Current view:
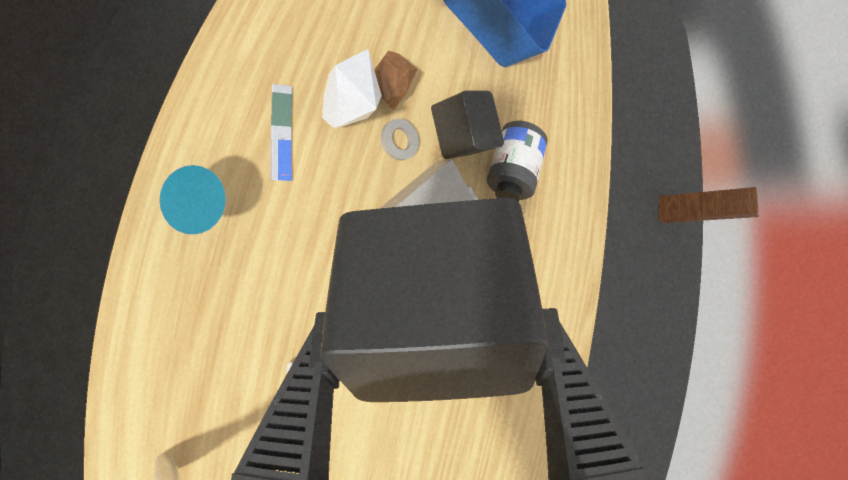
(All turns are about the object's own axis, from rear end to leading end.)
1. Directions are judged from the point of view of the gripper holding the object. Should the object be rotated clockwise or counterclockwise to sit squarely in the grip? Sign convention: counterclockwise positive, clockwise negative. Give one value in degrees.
-4.9
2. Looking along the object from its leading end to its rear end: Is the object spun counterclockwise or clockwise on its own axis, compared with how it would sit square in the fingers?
clockwise
